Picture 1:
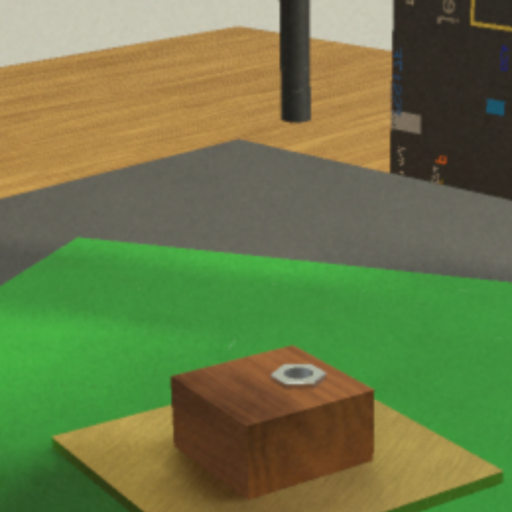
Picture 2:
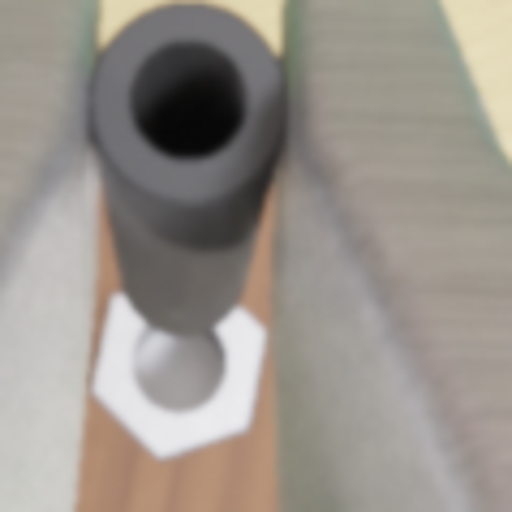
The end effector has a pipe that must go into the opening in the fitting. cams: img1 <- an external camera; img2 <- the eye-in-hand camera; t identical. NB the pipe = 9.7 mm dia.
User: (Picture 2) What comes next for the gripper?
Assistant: It's lined up and straight, so guide it straight in.
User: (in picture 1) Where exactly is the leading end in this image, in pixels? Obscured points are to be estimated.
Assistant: [295, 119]
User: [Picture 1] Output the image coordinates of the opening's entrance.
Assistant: [298, 373]
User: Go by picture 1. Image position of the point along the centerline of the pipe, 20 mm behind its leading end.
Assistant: [295, 55]
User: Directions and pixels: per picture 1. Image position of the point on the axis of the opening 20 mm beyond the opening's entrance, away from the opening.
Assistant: [297, 319]
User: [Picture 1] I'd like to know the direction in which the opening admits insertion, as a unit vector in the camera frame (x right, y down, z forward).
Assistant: [-0.01, 0.89, 0.45]
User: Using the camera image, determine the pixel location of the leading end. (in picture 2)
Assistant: [183, 268]
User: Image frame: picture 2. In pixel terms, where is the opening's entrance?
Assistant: [179, 361]
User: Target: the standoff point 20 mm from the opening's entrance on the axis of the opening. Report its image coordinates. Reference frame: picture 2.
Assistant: [179, 346]
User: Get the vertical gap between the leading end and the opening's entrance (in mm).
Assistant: 88.2 mm
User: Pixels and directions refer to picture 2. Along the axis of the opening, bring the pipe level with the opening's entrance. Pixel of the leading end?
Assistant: [180, 361]
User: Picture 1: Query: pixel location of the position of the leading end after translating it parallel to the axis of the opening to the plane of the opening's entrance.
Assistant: [298, 372]
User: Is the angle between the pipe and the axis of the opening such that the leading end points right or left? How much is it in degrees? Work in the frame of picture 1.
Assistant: 0°
